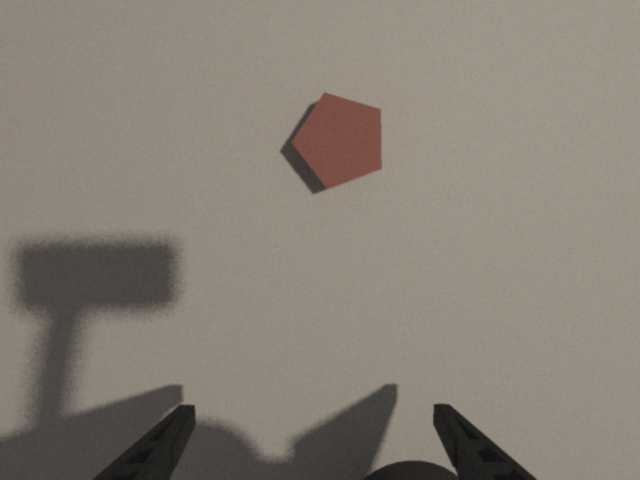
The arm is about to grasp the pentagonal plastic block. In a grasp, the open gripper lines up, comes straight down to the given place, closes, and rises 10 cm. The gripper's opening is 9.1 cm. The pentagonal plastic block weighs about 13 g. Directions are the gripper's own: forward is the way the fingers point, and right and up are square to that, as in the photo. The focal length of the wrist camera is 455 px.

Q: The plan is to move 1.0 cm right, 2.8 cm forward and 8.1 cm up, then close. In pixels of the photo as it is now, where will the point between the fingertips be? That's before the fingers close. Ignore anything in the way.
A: (339, 198)

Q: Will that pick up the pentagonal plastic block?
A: No.

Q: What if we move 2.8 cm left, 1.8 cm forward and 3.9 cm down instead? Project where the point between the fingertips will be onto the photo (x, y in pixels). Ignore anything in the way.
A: (249, 474)

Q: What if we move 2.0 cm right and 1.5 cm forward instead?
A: (363, 394)

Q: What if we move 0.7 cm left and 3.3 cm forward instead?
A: (299, 375)

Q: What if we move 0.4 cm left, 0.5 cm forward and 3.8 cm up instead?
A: (303, 314)
